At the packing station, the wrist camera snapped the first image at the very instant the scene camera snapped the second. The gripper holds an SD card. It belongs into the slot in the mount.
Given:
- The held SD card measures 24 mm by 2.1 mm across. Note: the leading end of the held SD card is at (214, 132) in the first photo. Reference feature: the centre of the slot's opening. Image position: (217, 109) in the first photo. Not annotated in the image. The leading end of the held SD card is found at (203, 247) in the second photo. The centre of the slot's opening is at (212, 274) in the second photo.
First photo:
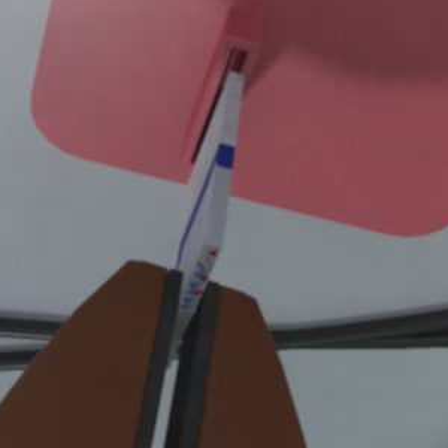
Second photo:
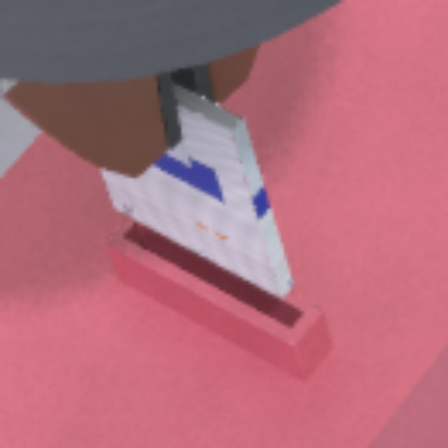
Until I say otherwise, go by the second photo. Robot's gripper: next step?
It's lined up and straight, so slide it straight in.
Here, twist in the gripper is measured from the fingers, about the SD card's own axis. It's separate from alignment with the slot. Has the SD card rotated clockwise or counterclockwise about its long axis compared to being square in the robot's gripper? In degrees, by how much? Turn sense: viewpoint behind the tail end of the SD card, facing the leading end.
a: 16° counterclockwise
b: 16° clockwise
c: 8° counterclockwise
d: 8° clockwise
c
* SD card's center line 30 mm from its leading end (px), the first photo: (187, 296)
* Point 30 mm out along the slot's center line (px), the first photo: (194, 261)
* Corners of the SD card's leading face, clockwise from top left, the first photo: (230, 70), (244, 74), (199, 189), (186, 186)
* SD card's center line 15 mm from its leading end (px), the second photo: (178, 170)
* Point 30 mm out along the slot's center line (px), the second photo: (161, 118)
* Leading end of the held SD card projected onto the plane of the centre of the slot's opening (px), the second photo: (212, 274)
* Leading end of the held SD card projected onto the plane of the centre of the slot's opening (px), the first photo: (217, 109)
